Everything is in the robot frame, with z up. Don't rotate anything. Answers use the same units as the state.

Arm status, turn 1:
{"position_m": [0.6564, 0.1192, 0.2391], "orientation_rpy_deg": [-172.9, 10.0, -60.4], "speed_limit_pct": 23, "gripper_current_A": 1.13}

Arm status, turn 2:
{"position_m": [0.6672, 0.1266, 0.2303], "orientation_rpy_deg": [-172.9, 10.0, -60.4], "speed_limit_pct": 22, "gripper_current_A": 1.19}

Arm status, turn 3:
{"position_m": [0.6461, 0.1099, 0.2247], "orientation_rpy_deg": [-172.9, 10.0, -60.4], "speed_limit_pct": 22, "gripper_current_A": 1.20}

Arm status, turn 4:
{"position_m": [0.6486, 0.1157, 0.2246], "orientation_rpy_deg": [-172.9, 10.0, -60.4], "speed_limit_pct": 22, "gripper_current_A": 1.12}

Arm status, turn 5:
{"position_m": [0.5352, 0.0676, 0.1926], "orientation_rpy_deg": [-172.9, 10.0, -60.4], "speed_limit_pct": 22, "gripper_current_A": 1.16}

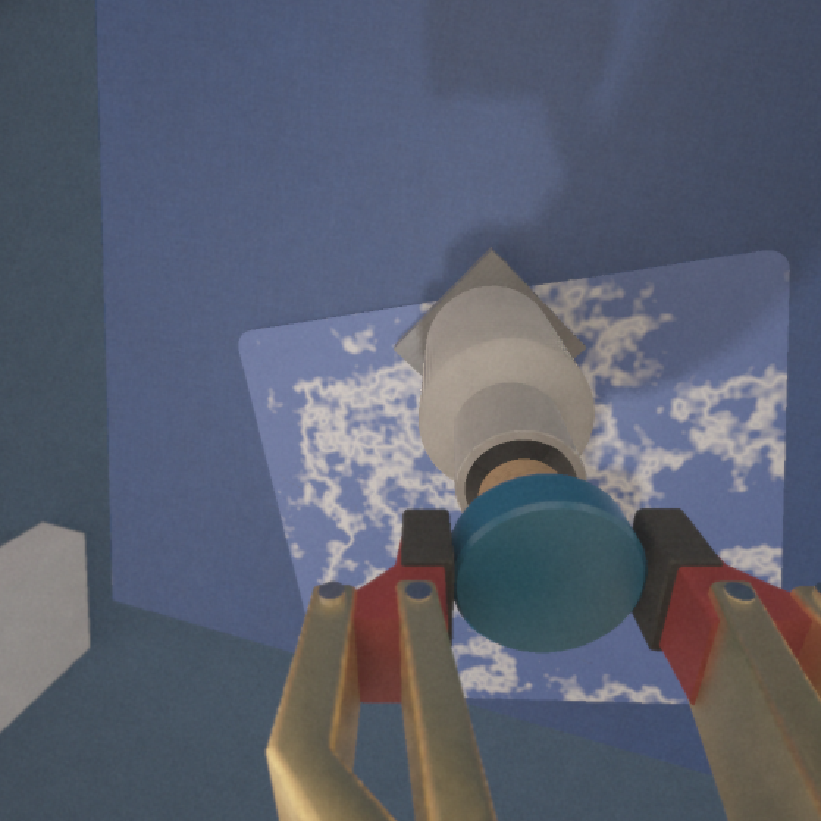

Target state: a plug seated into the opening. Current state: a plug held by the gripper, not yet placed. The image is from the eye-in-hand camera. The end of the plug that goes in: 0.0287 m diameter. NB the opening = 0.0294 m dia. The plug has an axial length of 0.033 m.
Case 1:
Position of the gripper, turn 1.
[0.6564, 0.1192, 0.2391]

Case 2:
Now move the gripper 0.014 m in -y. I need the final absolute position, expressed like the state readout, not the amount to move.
[0.5352, 0.0536, 0.1926]
